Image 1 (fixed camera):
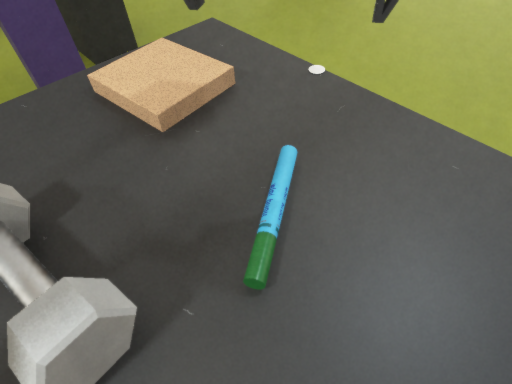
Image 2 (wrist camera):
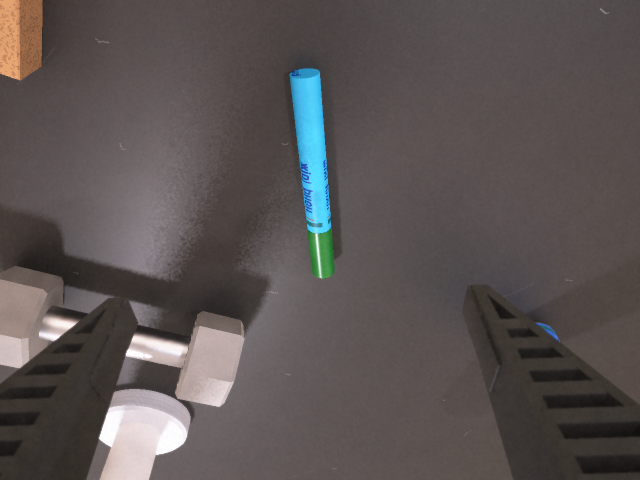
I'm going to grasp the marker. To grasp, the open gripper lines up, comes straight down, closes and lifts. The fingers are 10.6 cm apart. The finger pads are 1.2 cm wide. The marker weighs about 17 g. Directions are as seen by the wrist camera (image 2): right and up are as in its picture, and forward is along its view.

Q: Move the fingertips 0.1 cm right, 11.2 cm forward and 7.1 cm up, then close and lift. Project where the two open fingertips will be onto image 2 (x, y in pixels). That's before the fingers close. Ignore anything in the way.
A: (216, 156) and (402, 148)

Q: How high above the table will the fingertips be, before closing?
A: 1.6 cm

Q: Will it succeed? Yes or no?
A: No
